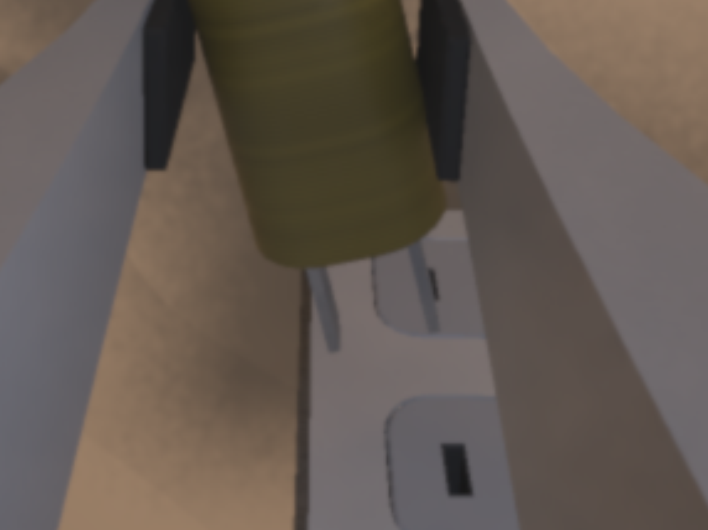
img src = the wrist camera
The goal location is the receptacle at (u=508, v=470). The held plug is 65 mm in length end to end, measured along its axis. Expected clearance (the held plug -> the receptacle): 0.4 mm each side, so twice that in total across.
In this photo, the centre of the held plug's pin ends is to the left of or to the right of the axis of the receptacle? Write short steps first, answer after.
Tip at x=383, y=327, receptacle at x=508, y=470
Gap along the axis ≈ 13.6 mm
Pushed straight in, it lands at x=380, y=416
Its miss has a component of 130.7 px to the left
Scale that way ≈ 8.04 px/mm
Offset = 130.7 / 8.04 = 16.3 mm
=> Left
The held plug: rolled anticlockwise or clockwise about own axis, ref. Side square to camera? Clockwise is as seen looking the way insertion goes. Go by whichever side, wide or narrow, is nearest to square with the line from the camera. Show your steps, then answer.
Across its tip, its midline runs from x=329, y=338 to x=438, y=317
Square to the camera, that would run from x=329, y=342 to x=437, y=313
So it's rolled about 6° clockwise
=> Clockwise
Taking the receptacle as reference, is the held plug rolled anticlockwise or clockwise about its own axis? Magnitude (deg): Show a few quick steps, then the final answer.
Across its tip, its midline runs from x=329, y=338 to x=438, y=317
Matched to the receptacle, that would run from x=329, y=338 to x=438, y=317
So it's rolled about 0°
=> 0°
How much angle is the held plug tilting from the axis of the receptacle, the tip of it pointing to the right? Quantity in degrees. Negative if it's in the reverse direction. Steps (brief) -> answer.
Tip at x=383, y=327
30 mm back along its center line: x=329, y=115
If it were straight, that would be at x=390, y=113
The difference has a component of 60.2 px to the left
At about 8.27 px/mm, that's 60.2 / 8.27 = 7.3 mm
Its rear end leans asin(7.3 / 30) = 14° that way, so its tip points to the right
=> 14
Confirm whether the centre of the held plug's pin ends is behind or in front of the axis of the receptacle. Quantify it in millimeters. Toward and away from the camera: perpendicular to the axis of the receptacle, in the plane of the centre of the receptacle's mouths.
5.5 mm behind
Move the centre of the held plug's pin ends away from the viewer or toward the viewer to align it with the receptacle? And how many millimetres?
5.5 mm toward
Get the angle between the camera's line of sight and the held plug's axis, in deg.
53
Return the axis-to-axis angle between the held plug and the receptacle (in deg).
14
